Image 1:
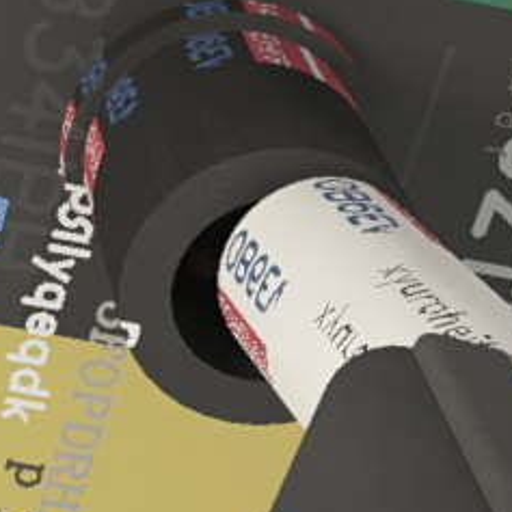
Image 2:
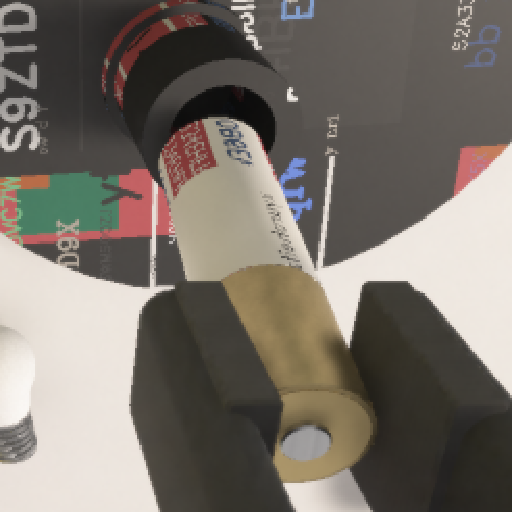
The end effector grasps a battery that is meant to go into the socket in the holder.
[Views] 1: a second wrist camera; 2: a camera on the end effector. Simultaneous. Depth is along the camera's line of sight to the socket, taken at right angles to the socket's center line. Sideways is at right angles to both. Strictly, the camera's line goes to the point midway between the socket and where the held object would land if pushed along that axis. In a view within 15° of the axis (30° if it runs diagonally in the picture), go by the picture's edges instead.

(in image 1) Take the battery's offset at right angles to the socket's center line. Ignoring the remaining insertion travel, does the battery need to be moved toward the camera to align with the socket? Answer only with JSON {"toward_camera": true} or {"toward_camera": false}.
{"toward_camera": false}
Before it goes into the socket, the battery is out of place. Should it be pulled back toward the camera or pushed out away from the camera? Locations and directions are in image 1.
Pushed out
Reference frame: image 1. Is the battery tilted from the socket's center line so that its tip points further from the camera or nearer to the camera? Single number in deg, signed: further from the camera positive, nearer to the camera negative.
+5
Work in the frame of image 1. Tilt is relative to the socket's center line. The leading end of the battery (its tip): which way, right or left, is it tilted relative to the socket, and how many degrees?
Left, 8°
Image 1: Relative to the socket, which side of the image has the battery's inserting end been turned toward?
Left
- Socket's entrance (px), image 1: [275, 291]
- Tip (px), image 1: [318, 273]
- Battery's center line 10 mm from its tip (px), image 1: [354, 314]
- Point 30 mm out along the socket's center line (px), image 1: [348, 472]
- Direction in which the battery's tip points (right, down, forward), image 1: [-0.09, -0.32, 0.94]
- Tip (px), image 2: [210, 160]
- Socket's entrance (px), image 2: [222, 135]
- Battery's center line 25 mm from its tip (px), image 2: [239, 245]
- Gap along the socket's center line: 2 mm
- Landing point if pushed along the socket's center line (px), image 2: [207, 155]
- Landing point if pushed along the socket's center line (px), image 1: [312, 261]
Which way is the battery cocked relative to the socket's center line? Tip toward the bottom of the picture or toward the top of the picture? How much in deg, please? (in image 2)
9° up
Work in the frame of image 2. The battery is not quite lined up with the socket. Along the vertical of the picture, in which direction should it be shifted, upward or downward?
Upward
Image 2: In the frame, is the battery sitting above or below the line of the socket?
Below
